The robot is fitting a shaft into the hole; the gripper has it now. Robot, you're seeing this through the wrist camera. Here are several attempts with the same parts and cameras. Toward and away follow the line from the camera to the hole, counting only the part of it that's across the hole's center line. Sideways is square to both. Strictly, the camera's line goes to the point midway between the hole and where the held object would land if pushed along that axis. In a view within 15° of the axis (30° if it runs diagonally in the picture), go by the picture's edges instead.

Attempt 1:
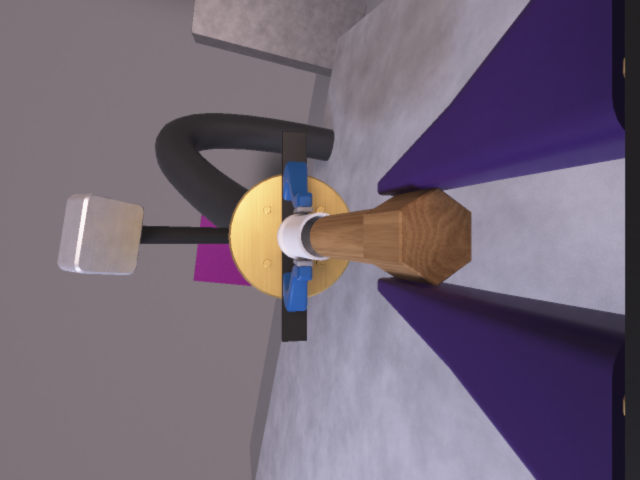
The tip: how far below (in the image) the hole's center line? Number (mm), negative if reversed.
0
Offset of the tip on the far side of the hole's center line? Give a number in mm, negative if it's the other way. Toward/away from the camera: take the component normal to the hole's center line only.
0
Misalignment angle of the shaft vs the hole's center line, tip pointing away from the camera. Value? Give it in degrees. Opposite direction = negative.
0
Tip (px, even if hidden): (328, 236)
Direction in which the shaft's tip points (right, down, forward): [-0.33, 0.00, 0.94]

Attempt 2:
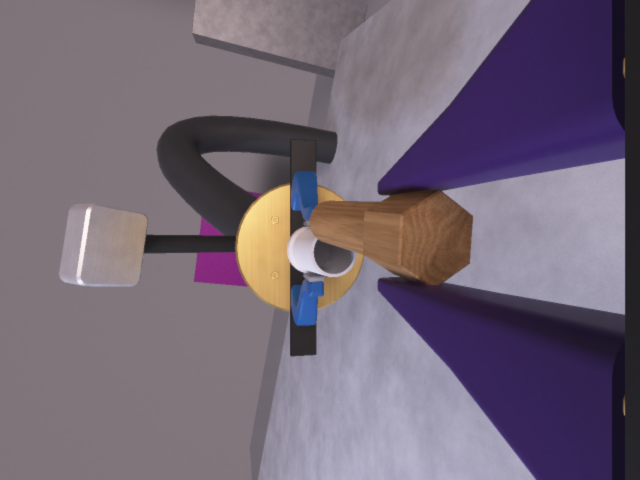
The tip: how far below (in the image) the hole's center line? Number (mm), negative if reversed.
-13
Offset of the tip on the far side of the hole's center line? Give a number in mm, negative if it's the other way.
-3
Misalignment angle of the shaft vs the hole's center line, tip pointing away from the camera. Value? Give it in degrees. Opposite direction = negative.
0
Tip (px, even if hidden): (327, 221)
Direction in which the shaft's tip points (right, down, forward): [-0.34, -0.10, 0.94]

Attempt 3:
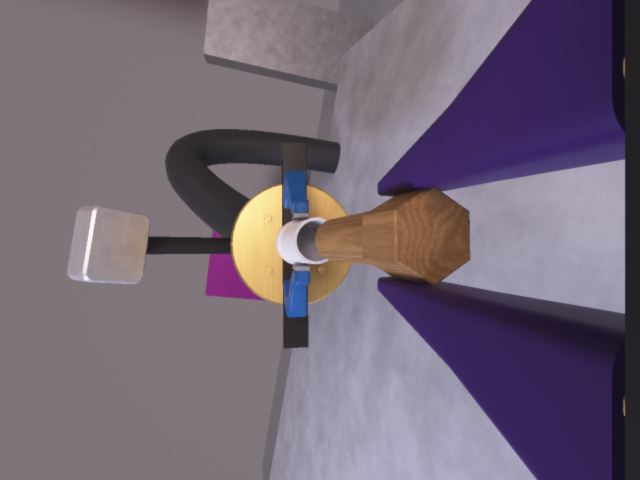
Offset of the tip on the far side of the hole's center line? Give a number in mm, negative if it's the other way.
4
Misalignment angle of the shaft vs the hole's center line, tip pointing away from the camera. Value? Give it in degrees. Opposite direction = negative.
1
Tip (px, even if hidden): (333, 239)
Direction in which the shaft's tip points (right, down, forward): [-0.29, 0.02, 0.96]

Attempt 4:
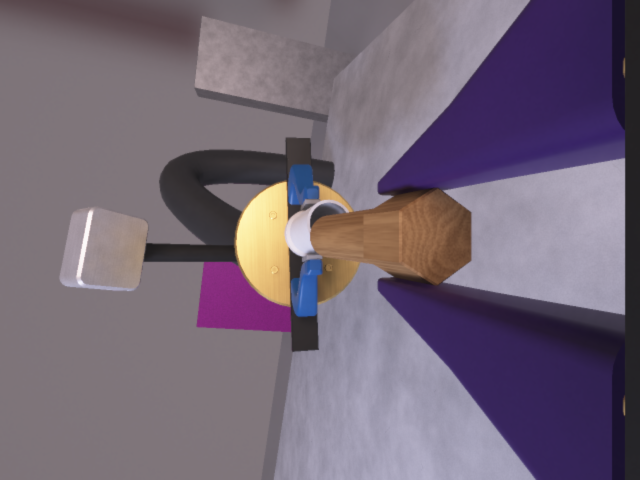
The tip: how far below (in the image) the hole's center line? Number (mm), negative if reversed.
5
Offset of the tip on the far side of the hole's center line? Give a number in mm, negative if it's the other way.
-4
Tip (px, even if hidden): (328, 236)
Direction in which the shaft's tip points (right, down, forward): [-0.33, 0.00, 0.94]

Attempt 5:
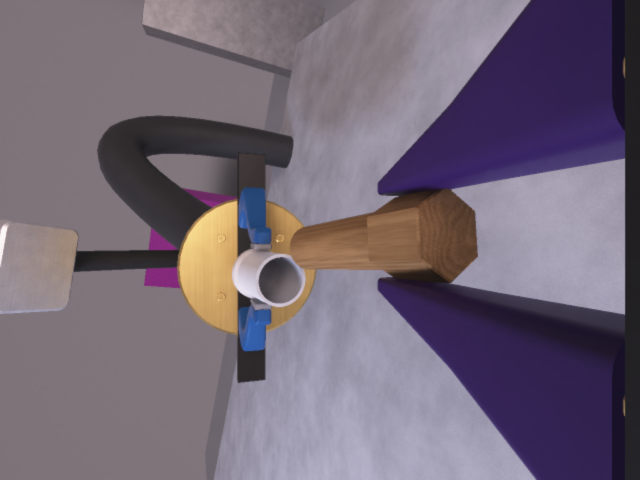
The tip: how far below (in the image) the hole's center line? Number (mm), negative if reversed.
-15
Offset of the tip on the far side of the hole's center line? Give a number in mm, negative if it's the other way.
8
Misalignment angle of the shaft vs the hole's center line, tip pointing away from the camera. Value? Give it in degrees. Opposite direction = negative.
-3
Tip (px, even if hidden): (307, 248)
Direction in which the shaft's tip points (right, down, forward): [-0.50, 0.07, 0.86]

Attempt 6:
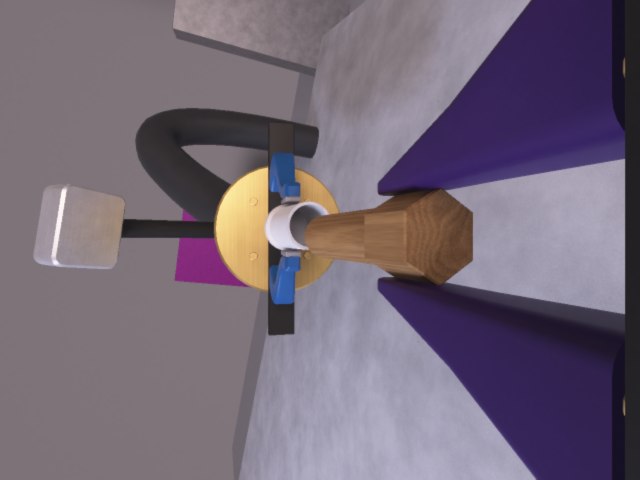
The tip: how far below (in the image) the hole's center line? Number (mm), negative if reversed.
5
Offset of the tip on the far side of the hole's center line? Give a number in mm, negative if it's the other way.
2
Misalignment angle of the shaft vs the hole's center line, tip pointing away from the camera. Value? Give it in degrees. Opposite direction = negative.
0
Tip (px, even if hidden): (322, 236)
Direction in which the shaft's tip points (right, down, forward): [-0.38, 0.00, 0.93]

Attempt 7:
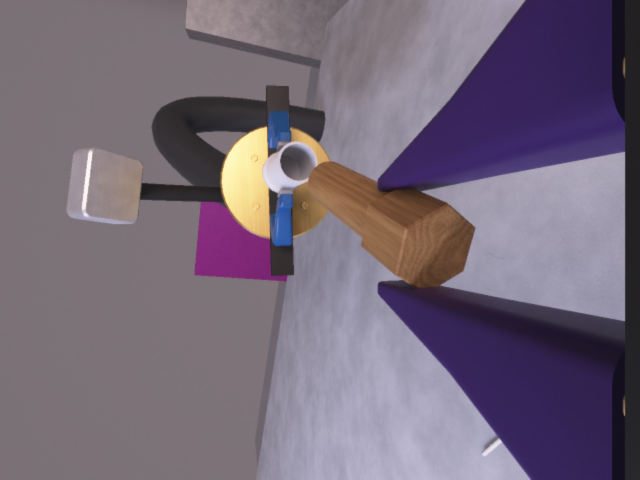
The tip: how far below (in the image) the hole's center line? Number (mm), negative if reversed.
14
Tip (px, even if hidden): (326, 181)
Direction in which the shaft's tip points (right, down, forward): [-0.35, -0.35, 0.87]

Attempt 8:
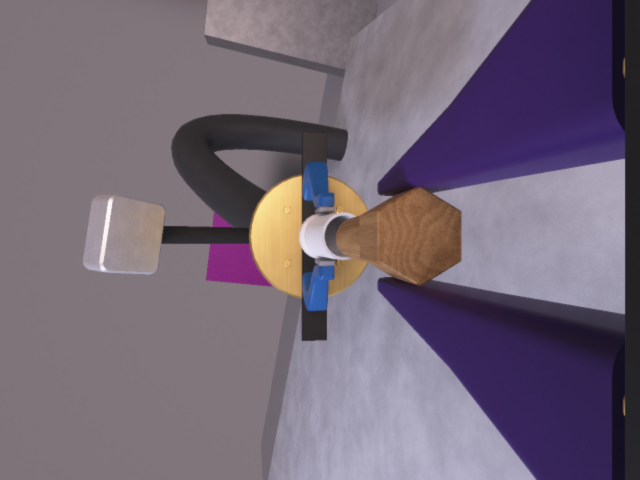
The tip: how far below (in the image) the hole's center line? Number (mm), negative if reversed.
1
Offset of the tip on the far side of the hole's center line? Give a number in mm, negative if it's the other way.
2
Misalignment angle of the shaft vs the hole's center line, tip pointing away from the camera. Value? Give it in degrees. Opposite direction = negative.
11
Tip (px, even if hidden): (355, 238)
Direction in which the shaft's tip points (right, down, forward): [-0.12, 0.01, 0.99]
